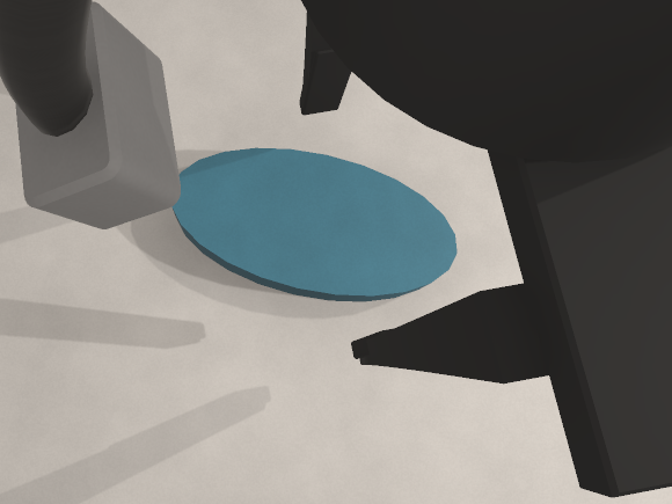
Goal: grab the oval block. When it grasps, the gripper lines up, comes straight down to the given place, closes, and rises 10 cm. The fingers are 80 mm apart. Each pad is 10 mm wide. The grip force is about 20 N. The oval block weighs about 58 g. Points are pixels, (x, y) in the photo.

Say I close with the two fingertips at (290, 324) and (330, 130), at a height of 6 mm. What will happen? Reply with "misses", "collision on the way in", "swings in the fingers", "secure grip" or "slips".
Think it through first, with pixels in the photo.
Way in: clear.
The fingers overlap it by 9 mm from their tips.
Width at the pads: 52 mm
Once gripped, the pads press on it head-on.
Weight: about 58 g
Center of mass: (310, 225), 1 mm horizontally from the middle of where it's gripped
The pads can hold that.
Answer: secure grip
